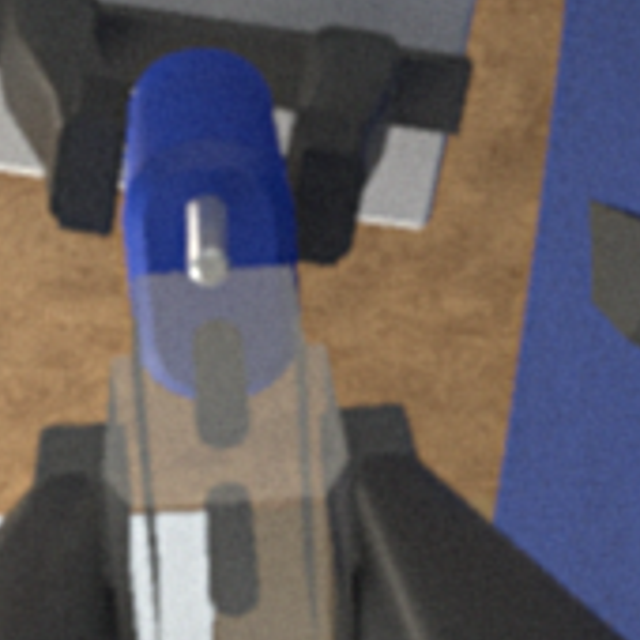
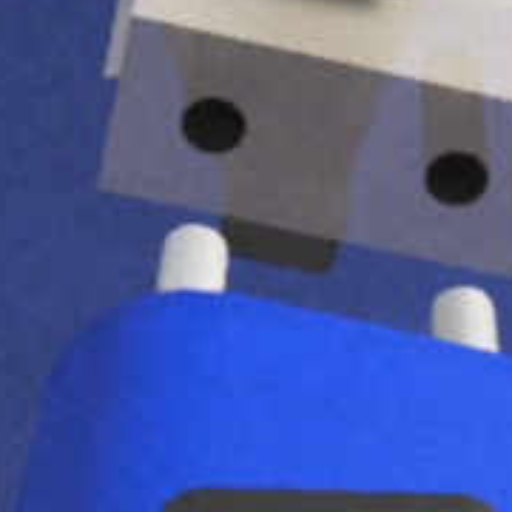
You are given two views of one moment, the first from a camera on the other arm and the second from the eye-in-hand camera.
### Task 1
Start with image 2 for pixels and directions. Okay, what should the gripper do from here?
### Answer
It's lined up and straight, so slide it straight in.
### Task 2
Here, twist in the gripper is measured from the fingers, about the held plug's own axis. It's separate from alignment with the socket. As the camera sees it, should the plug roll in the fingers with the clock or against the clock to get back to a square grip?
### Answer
against the clock
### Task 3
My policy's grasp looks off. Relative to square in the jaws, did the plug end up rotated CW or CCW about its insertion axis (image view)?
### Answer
CW
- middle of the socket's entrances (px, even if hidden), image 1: [222, 423]
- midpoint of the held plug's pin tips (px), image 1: [218, 346]
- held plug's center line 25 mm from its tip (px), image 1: [212, 257]
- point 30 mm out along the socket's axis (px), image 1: [214, 298]
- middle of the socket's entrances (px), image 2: [336, 152]
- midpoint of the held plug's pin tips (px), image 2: [330, 278]
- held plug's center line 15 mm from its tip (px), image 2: [326, 411]
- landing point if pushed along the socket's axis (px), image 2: [334, 152]
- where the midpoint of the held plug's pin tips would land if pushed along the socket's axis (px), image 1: [222, 422]
